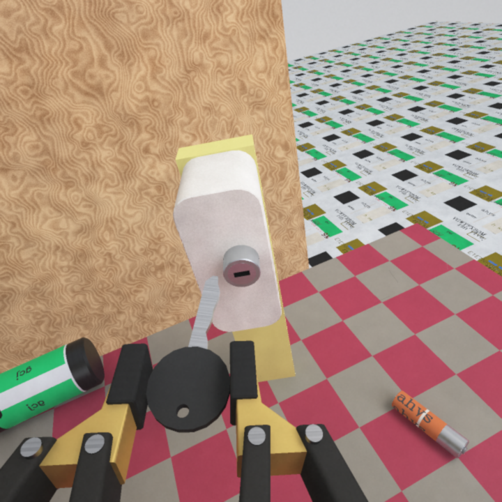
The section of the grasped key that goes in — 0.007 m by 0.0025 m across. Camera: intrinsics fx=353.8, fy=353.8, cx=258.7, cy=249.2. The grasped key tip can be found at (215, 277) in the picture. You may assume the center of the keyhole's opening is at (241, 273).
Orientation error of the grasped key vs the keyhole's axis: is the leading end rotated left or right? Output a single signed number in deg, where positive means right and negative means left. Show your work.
Leading end at (215, 277)
50 mm back along its center line: (185, 403)
If it were straight, that would be at (210, 389)
The difference has a component of 27.7 px left
At about 3.27 px/mm, that's 27.7 / 3.27 = 8.5 mm
Its back end leans asin(8.5 / 50) = 10° that way, so its leading end points right
So: +10
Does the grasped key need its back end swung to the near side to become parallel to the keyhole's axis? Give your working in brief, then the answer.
If it were straight, the grasped key would be seen about 42° from end-on
It's seen about 55° from end-on
Its back end leans 55 - 42 = 13° to the far side, so its leading end points to the near side
So: Yes
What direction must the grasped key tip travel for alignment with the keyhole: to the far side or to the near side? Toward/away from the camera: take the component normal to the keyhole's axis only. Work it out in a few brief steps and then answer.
Leading end at (215, 277), keyhole at (241, 273)
Gap along the axis ≈ 12.1 mm
Pushed straight in, it lands at (216, 259)
Its miss has a component of 14.7 px to the near side
Scale that way ≈ 1.71 px/mm
Offset = 14.7 / 1.71 = 8.6 mm
So: Far side
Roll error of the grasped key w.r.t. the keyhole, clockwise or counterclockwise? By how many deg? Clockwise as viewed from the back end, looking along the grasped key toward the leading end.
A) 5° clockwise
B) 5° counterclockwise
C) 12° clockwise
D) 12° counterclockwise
C
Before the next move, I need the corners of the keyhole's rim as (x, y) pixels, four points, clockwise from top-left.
(233, 272), (249, 270), (250, 274), (234, 277)
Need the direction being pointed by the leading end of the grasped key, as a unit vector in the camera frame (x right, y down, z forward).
[0.11, -0.75, 0.66]
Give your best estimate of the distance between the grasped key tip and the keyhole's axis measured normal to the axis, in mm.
14.2
